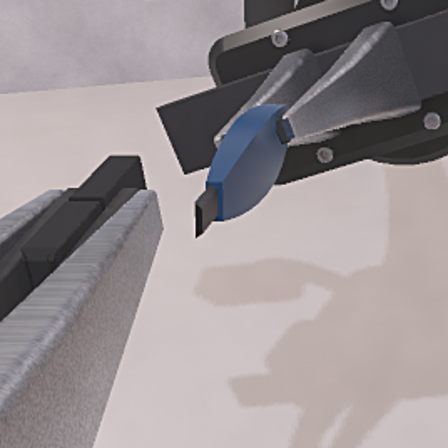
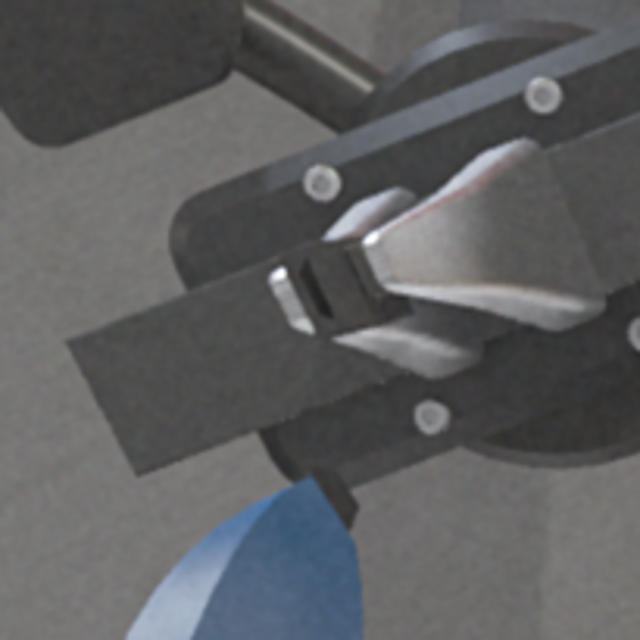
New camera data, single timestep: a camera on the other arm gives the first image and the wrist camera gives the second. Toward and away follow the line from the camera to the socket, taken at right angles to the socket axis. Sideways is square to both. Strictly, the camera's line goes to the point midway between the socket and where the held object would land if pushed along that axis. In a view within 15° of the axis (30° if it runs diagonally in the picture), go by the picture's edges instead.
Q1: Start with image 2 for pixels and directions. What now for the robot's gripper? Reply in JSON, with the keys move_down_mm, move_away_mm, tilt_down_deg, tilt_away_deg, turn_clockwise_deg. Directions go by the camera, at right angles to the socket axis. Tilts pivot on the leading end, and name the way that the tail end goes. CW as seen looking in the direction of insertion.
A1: {"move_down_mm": -17.2, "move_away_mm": 2.7, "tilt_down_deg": -11, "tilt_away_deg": 6, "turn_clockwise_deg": 4}
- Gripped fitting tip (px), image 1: (198, 220)
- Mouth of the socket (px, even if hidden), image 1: (132, 187)
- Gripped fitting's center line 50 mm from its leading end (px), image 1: (259, 148)
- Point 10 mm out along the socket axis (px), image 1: (160, 154)
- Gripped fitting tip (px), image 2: (336, 480)
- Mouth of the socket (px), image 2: (315, 291)
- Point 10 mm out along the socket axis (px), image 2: (281, 297)
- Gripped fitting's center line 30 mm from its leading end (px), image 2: (284, 597)
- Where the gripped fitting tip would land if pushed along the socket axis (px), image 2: (405, 446)
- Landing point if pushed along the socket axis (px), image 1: (144, 302)
